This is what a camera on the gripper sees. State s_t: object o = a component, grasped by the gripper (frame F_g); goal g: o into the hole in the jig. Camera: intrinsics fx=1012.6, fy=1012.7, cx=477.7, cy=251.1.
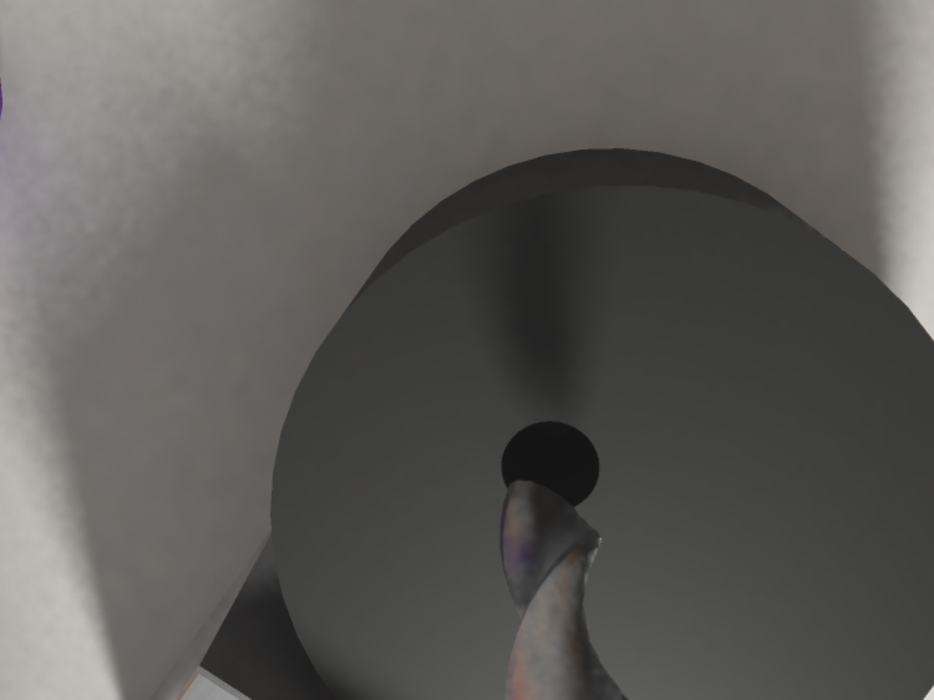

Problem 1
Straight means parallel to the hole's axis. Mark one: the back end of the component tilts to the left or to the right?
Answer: right
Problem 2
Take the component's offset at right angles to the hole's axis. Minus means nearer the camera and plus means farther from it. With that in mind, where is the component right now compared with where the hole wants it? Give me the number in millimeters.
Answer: +2.8 mm
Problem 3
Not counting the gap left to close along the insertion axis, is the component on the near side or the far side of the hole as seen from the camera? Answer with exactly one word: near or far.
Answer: far
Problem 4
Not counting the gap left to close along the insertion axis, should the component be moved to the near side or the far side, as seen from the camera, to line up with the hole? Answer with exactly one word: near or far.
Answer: near
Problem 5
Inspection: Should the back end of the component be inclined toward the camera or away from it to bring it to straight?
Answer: The back end should be inclined 2° toward the camera.
